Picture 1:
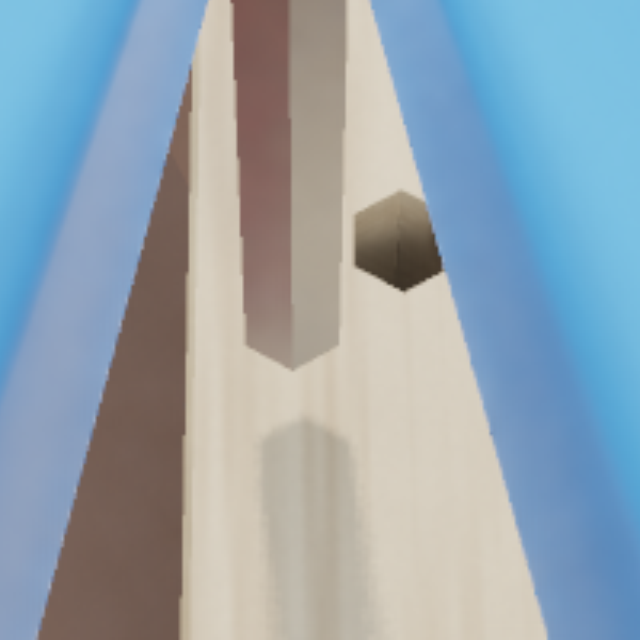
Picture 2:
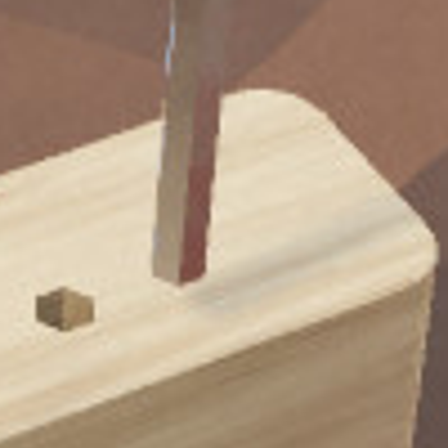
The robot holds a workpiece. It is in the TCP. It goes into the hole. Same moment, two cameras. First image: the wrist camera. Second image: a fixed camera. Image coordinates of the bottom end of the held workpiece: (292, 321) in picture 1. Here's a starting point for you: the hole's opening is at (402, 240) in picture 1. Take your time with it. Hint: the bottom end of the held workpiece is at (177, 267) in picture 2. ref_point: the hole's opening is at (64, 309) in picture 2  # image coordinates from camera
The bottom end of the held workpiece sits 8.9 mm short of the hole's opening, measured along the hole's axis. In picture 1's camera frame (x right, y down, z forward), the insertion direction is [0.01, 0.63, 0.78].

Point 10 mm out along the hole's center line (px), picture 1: (407, 173)
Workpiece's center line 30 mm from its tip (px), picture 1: (290, 101)
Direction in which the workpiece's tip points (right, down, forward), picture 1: [0.01, 0.62, 0.78]
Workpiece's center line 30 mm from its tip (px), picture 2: (195, 75)
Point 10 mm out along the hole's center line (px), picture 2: (67, 248)
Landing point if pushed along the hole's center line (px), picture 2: (173, 321)
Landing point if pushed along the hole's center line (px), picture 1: (292, 377)

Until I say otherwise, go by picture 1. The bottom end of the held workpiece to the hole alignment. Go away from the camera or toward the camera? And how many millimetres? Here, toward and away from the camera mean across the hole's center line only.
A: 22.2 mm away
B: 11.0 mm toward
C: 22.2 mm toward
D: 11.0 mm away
D

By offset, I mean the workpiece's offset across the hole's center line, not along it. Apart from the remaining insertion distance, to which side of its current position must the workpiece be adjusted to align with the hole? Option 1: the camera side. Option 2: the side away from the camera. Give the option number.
2

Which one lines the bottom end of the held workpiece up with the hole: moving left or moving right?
Right

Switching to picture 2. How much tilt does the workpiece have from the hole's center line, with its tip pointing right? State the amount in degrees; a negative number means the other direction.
-1
